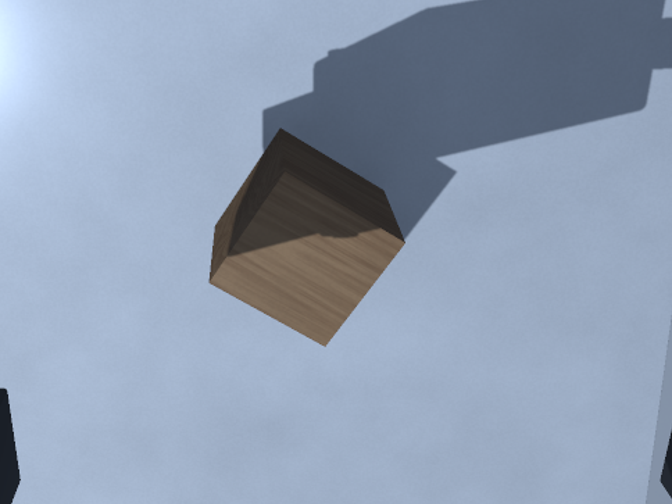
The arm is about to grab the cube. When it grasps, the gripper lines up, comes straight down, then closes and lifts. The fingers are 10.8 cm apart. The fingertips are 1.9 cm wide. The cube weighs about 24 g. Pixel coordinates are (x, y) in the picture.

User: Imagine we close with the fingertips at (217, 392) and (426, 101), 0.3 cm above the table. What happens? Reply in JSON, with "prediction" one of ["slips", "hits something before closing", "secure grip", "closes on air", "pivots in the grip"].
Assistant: {"prediction": "secure grip"}
